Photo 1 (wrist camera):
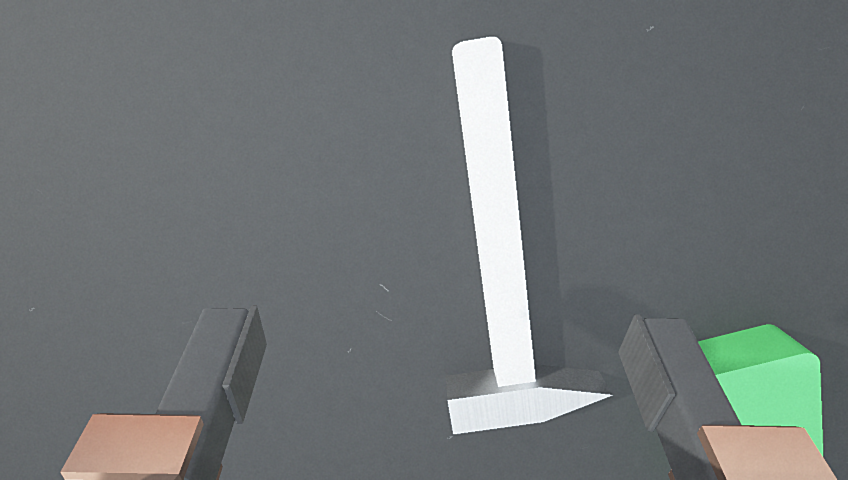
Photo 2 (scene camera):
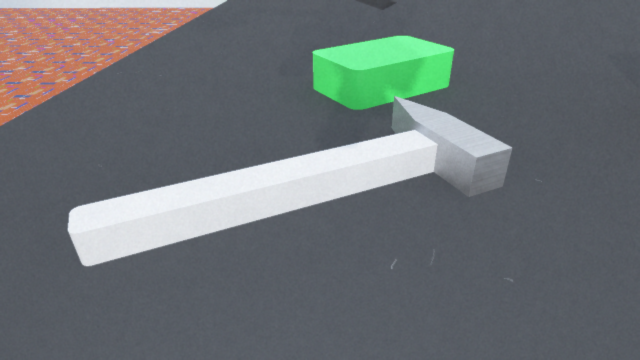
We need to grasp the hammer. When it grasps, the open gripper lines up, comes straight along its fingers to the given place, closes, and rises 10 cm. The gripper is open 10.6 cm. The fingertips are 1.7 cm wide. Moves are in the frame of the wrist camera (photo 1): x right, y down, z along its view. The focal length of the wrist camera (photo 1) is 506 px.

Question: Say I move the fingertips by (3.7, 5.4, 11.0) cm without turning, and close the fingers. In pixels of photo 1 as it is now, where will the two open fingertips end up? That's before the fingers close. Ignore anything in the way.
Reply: (404, 396) and (611, 400)

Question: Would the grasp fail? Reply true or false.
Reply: false

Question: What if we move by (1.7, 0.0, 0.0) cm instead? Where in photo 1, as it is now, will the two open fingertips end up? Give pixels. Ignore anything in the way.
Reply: (320, 326) and (682, 334)

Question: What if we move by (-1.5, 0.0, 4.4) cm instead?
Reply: (258, 305) and (538, 311)

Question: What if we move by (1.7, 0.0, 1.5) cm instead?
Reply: (330, 316) and (658, 324)
